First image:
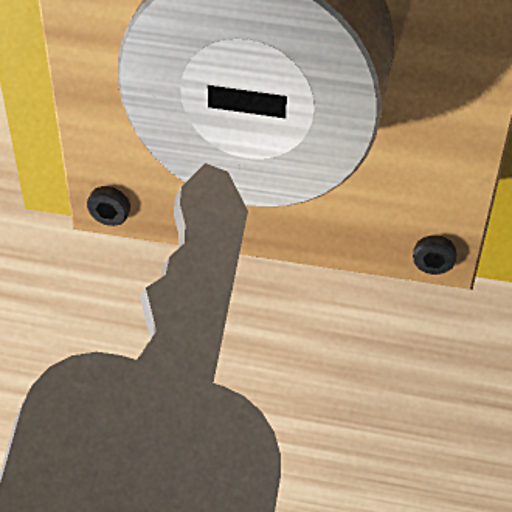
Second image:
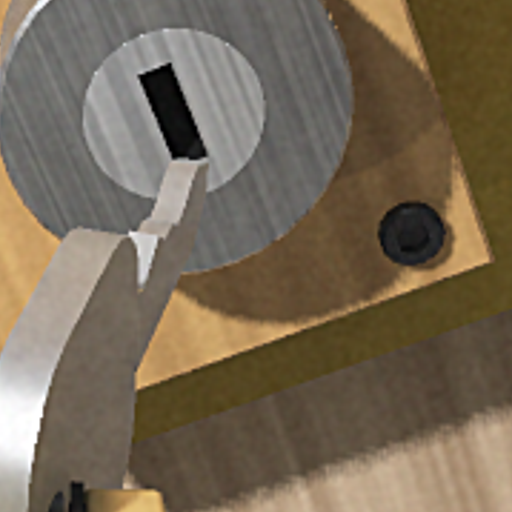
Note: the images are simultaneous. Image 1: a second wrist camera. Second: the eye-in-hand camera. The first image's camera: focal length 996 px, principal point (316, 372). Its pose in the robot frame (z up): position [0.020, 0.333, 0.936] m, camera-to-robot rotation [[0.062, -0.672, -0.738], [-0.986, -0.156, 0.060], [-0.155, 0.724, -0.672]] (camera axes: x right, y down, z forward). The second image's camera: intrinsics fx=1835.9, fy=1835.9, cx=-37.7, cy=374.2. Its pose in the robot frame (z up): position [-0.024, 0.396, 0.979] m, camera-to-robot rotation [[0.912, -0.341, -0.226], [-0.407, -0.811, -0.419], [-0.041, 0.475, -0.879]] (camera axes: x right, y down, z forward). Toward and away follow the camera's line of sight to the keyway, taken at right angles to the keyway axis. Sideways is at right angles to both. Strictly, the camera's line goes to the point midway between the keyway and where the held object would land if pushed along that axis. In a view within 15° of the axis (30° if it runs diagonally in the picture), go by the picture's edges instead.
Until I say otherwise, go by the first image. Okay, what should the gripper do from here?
Swing the held key's back end 7° left and 18° toward the camera, pivoting on its tip. Roll it 24° counterclockwise, as seen from its back end. Move the held key 0.6 mm right and 0.6 mm away from the camera. Then push it straight in.
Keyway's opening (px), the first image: (247, 101)
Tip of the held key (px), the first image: (213, 172)
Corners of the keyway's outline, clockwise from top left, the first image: (207, 84), (287, 95), (286, 118), (208, 107)
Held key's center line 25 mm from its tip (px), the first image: (153, 442)
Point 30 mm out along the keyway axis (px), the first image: (166, 316)
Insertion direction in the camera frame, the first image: [0.16, -0.72, 0.67]
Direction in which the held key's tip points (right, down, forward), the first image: [0.14, -0.91, 0.39]
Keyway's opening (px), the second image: (173, 116)
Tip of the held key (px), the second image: (193, 174)
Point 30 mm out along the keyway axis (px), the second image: (204, 299)
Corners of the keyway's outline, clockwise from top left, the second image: (137, 75), (170, 62), (208, 155), (176, 168)
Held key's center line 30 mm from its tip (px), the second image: (59, 454)
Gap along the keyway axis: 12.7 mm
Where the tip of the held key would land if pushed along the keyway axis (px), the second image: (181, 107)
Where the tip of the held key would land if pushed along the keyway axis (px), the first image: (243, 94)
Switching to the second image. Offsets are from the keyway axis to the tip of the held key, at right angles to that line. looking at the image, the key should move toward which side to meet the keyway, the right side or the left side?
the left side
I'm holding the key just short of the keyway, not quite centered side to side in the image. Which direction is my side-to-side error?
Rightward.
